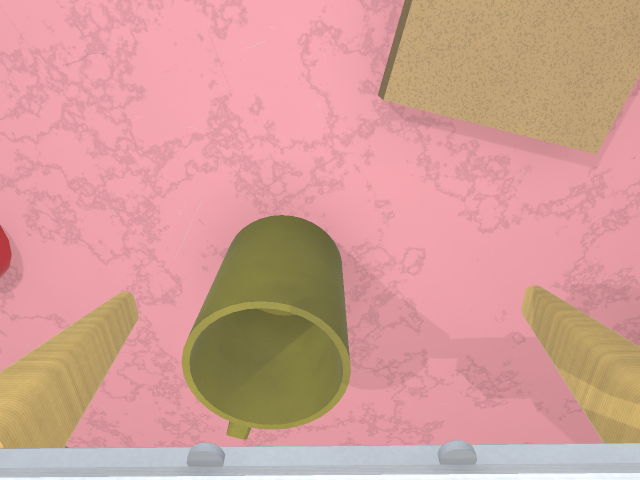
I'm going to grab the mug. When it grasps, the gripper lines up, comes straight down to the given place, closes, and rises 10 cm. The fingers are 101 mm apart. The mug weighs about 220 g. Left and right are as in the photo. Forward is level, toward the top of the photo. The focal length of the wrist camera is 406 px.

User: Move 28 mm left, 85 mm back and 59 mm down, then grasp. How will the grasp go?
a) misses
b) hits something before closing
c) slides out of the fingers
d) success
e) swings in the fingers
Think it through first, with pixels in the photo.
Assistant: Open fingertips: (164, 377) and (372, 375)
Their height above the table: 89 mm
Way in: clear.
The fingers overlap it by 6 mm from their tips.
Width at the pads: 76 mm
Once gripped, the pads press on it head-on.
Weight: about 220 g
Center of mass: (275, 312), 11 mm horizontally from the middle of where it's gripped
The pads can hold that.
Answer: d

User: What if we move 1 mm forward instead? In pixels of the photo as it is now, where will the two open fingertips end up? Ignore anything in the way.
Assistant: (135, 301) and (524, 295)

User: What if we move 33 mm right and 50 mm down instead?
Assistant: (278, 227) and (552, 222)

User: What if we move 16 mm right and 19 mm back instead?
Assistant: (205, 360) and (565, 355)

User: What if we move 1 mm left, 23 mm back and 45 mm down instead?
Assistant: (193, 286) and (455, 282)
